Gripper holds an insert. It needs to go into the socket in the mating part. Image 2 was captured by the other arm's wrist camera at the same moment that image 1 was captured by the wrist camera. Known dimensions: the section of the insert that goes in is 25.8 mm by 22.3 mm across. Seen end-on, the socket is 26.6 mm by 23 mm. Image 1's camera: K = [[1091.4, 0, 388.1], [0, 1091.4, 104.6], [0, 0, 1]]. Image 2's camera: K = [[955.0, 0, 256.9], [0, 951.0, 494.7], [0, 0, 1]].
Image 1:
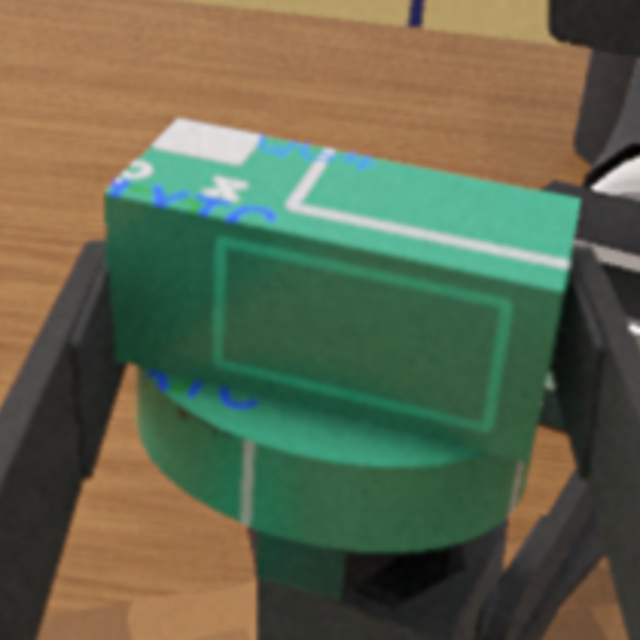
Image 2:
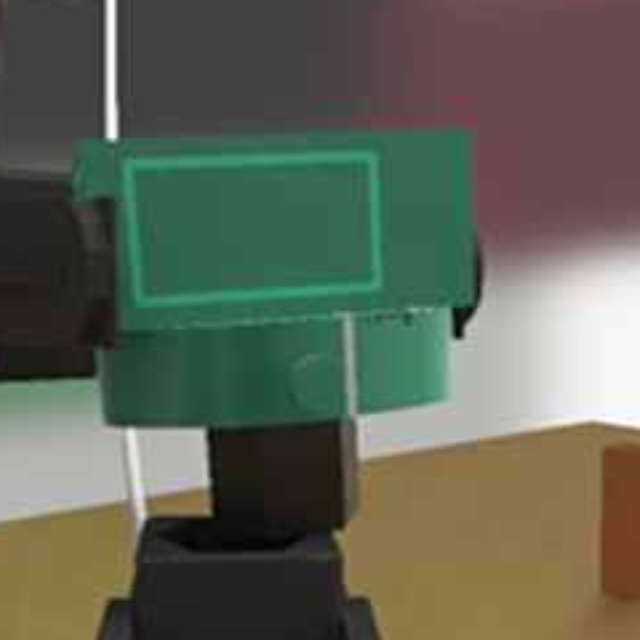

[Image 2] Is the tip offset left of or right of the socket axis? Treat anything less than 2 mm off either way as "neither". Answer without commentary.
Right

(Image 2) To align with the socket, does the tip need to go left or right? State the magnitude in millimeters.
8.5 mm left

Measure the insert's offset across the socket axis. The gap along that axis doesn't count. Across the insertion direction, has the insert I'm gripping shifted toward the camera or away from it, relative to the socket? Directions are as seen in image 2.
It has shifted away from the camera.

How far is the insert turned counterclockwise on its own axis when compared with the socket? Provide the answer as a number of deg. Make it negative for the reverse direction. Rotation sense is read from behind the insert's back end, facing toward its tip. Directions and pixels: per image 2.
11

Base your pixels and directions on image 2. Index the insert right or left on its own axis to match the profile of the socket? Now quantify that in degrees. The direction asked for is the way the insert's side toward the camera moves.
11 degrees left

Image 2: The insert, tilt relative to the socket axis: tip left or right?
Right

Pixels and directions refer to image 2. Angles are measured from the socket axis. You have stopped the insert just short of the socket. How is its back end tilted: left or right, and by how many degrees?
Left, 3°

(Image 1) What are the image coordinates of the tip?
x=321, y=535

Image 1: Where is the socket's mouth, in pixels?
x=385, y=538

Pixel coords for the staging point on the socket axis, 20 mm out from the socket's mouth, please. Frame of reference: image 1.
x=391, y=434

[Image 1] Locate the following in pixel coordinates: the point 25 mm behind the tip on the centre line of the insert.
x=331, y=406

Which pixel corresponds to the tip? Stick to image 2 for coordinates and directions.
x=287, y=520

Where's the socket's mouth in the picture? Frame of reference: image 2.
x=236, y=533

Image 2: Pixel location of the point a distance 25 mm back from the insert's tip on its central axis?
x=279, y=371

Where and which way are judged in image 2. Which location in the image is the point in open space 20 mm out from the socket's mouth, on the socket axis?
x=235, y=411

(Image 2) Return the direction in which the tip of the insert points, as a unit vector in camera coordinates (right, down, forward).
[0.06, 0.98, 0.21]

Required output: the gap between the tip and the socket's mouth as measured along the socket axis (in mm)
0.8

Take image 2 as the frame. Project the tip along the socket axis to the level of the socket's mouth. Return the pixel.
x=287, y=525

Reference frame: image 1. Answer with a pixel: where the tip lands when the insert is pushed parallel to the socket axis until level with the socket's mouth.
x=320, y=539

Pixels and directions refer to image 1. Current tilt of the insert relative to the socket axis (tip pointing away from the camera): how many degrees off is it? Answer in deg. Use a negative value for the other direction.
2

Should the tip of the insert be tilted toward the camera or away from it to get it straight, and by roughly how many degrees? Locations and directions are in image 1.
Toward the camera, 2°
